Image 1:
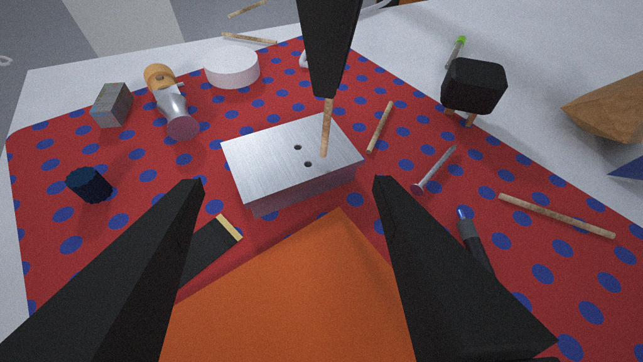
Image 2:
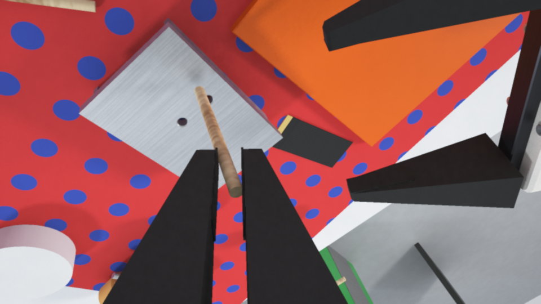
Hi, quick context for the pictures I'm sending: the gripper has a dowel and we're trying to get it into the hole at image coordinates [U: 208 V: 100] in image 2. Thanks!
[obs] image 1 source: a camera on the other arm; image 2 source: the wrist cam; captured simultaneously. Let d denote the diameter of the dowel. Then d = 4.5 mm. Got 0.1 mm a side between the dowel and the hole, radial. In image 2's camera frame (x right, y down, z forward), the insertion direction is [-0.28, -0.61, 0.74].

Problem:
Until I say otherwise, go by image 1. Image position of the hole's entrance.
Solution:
[308, 163]
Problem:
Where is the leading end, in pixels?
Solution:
[323, 155]
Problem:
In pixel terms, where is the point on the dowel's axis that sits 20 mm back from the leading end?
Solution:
[325, 133]
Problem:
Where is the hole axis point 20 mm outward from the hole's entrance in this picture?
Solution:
[307, 142]
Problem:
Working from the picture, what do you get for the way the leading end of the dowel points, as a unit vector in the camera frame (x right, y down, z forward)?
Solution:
[-0.07, 0.57, 0.82]
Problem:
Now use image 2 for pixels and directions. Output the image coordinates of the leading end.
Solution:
[199, 90]
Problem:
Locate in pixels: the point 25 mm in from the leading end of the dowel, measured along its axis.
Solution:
[209, 117]
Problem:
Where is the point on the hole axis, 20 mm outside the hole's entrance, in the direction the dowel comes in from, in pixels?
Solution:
[214, 122]
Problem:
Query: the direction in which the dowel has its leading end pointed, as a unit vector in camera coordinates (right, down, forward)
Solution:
[-0.31, -0.57, 0.76]
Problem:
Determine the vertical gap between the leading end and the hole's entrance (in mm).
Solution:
6.2 mm
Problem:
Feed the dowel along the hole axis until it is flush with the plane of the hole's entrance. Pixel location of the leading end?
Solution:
[197, 84]
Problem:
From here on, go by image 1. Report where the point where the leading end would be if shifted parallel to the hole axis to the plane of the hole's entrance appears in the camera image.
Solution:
[322, 161]
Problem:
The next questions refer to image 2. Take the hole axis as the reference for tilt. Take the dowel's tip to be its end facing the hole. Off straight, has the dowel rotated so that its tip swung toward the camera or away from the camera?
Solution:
Away from the camera
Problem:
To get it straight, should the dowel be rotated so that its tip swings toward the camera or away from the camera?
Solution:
Toward the camera
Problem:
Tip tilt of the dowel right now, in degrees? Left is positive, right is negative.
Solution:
+2°
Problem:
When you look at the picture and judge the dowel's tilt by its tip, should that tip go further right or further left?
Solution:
The tip should go further right.
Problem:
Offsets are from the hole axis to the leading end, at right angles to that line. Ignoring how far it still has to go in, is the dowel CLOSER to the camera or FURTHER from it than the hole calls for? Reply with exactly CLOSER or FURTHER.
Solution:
CLOSER
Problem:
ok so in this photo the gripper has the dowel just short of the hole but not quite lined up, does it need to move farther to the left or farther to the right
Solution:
farther to the right
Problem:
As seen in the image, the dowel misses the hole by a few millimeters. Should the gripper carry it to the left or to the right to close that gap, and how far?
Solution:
To the right, 2.6 mm
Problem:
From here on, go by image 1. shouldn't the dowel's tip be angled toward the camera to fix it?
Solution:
yes
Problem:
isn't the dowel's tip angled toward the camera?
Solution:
no
